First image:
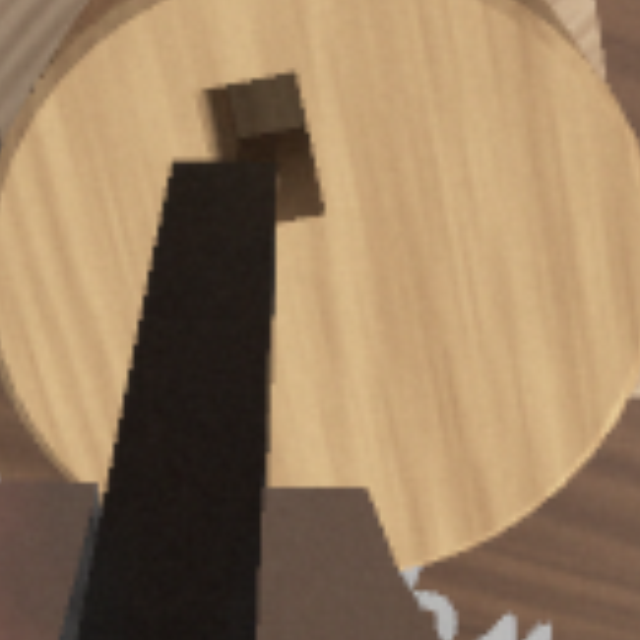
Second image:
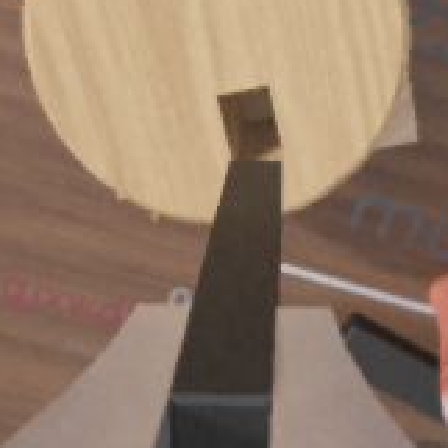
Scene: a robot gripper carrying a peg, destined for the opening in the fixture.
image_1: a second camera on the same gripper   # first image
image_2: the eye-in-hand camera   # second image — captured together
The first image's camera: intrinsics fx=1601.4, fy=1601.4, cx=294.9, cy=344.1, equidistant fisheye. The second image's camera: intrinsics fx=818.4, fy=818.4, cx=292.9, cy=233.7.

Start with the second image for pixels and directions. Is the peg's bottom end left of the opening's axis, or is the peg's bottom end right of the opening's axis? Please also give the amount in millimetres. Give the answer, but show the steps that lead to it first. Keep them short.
Tip at (256, 199), opening at (251, 128)
Gap along the axis ≈ 35.0 mm
Pushed straight in, it lands at (263, 141)
Its miss has a component of 13.5 px right
Scale that way ≈ 4.46 px/mm
Offset = 13.5 / 4.46 = 3.0 mm
Final answer: right, 3.0 mm
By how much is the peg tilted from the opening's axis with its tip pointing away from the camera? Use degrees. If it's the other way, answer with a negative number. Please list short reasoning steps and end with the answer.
Tip at (256, 199)
50 mm back along its center line: (239, 323)
If it were straight, that would be at (239, 342)
The difference has a component of 18.7 px towards the camera
At about 6.59 px/mm, that's 18.7 / 6.59 = 2.8 mm
Its tail end leans asin(2.8 / 50) = 3° that way, so its tip points away from the camera
Final answer: 3
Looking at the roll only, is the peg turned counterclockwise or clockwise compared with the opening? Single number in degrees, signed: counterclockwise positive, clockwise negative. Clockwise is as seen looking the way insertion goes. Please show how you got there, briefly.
Across its tip, its midline runs from (234, 199) to (278, 199)
Matched to the opening, that would run from (234, 203) to (278, 195)
So it's rolled about 13° clockwise
Final answer: -13
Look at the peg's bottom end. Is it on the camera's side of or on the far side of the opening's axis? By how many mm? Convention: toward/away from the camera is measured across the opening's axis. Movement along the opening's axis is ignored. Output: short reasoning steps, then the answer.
The second image: tip at (256, 199), opening at (251, 128)
The first image: tip at (224, 234), opening at (260, 153)
Let g be the gap along the axis, d the offset away from the second image's camera, and s the offset to the right in the second image
s ≈ 3.0 mm
In the second image it looks 12.8 mm out along the axis: 0.3 g + 0.95 d - 0.03 s = 12.8
In the first image it looks 7.9 mm out along the axis: 0.3 g - 0.95 d - 0.07 s = 7.9
Solving: g = 35.0 mm, d = 2.5 mm
Final answer: far side, 2.5 mm
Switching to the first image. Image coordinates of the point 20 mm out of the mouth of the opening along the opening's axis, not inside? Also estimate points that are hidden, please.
(256, 211)
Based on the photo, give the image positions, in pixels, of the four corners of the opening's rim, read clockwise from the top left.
(193, 91), (295, 71), (326, 214), (227, 233)
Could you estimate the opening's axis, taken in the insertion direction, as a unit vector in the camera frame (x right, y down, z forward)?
[0.00, -0.41, 0.91]
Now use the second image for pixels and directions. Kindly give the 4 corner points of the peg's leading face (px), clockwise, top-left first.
(233, 162), (279, 163), (277, 235), (234, 234)
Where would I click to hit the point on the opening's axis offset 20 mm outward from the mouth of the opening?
(246, 157)
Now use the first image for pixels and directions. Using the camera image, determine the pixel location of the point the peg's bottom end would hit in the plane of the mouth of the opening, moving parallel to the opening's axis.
(238, 128)
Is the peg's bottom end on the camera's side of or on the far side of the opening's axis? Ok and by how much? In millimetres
camera's side, 2.8 mm
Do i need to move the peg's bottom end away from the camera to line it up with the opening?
yes
